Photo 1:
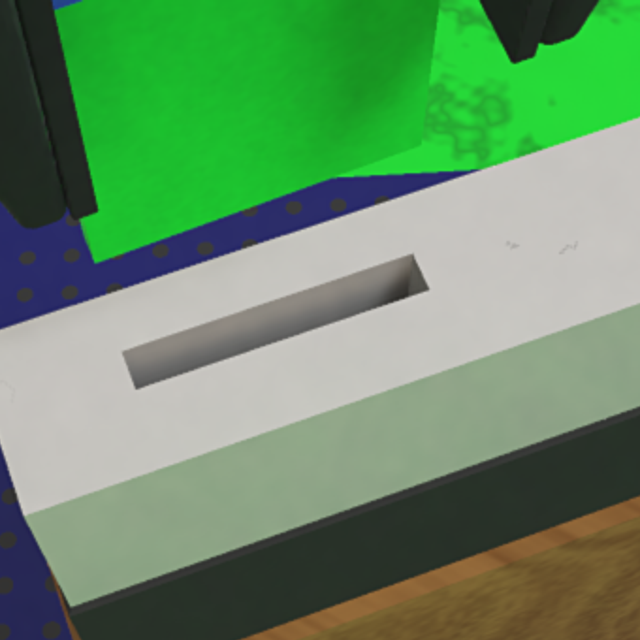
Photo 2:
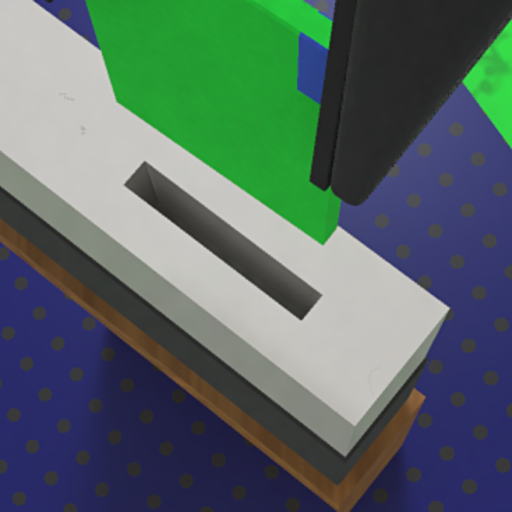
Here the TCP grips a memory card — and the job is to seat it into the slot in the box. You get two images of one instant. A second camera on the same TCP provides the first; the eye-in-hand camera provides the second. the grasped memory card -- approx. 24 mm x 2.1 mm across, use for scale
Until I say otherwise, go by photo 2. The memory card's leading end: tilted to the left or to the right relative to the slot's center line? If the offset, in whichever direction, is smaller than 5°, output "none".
none
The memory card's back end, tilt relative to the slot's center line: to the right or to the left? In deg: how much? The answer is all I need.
1° right
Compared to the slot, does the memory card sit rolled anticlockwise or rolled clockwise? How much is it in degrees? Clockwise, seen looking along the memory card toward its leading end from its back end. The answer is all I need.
2° anticlockwise
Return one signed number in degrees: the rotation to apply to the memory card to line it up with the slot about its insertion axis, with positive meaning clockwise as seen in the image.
2
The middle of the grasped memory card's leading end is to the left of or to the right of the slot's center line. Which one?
right
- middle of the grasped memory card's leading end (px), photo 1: [254, 193]
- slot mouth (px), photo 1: [276, 320]
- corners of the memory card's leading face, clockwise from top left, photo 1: [85, 239], [408, 123], [420, 147], [95, 264]
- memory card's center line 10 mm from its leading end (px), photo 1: [249, 104]
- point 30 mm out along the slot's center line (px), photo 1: [264, 87]
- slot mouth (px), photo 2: [221, 239]
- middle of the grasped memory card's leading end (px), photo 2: [224, 164]
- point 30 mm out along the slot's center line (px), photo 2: [196, 118]
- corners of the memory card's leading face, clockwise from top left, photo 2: [130, 86], [336, 229], [323, 246], [116, 102]
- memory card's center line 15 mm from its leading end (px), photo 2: [215, 83]
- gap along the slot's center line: 20.5 mm
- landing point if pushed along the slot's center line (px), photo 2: [236, 239]
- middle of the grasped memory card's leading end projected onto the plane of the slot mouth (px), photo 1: [264, 336]
